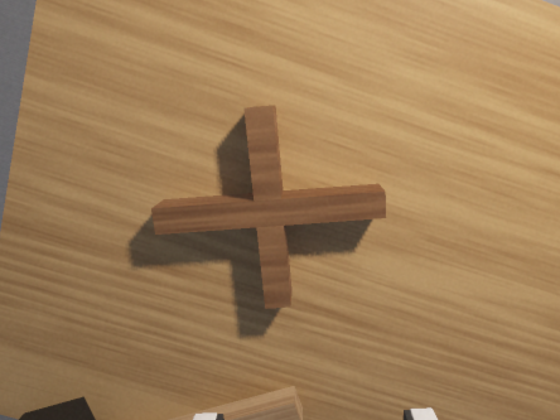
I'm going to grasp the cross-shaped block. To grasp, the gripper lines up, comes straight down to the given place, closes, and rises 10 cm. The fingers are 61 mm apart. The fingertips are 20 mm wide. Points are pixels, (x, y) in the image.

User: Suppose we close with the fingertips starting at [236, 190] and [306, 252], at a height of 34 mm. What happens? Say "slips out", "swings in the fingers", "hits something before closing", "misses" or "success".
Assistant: misses
